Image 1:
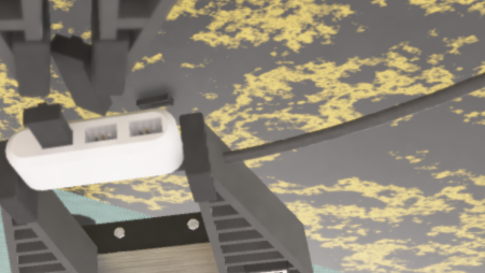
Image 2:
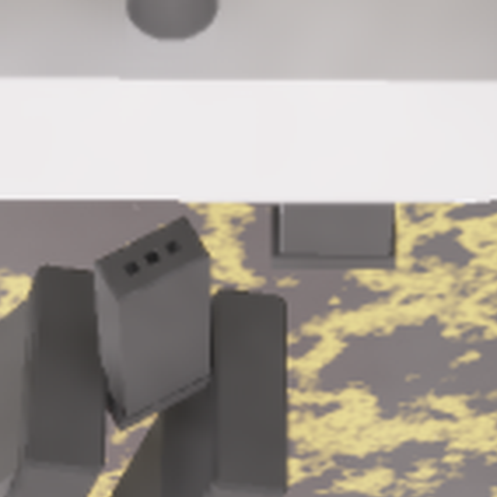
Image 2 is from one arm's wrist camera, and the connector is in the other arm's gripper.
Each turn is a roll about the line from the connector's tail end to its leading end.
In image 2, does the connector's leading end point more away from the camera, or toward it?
toward

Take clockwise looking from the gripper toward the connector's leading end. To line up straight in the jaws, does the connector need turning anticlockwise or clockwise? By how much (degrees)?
anticlockwise, 31.2°

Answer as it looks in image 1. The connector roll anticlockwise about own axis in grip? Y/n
no

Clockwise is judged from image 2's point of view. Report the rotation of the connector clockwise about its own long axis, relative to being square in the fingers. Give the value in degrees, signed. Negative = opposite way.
-31.2

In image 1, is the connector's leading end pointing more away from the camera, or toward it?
away

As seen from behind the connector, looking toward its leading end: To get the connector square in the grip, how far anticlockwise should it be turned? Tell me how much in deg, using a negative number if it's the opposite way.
+31.2
